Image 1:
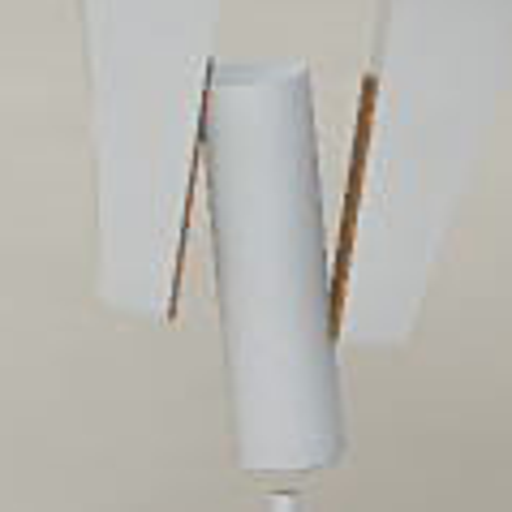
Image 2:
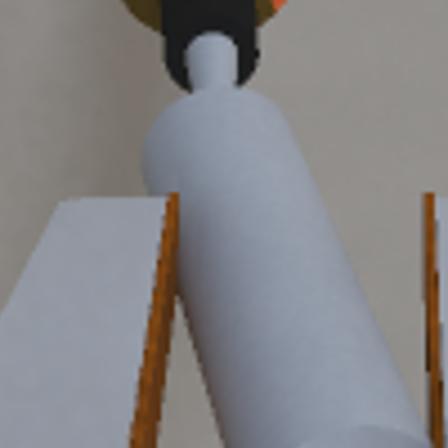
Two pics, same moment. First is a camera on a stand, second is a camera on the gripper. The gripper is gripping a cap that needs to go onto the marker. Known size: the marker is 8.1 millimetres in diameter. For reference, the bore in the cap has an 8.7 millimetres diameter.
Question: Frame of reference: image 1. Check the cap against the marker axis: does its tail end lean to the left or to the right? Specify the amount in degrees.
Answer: 8° left
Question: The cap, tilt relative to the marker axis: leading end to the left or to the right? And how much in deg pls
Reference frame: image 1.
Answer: 8° right
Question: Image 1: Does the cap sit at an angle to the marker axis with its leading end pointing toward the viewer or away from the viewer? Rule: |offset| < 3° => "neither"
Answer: Away
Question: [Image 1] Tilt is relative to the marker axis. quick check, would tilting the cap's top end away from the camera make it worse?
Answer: no
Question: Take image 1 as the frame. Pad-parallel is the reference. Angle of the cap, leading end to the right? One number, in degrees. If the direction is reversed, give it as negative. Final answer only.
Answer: 15
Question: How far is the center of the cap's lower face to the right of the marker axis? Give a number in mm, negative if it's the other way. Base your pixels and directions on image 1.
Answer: 0.1
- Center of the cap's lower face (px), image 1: (289, 458)
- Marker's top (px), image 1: (286, 492)
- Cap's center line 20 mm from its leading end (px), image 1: (270, 263)
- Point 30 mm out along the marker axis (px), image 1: (301, 195)
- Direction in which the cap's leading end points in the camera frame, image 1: [0.11, 0.97, 0.22]
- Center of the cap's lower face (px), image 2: (217, 153)
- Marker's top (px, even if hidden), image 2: (216, 126)
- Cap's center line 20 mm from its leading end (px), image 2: (275, 310)
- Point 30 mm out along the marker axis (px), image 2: (234, 397)
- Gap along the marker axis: 3.5 mm
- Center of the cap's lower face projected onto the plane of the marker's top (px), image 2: (215, 126)
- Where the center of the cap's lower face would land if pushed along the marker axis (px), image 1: (287, 492)
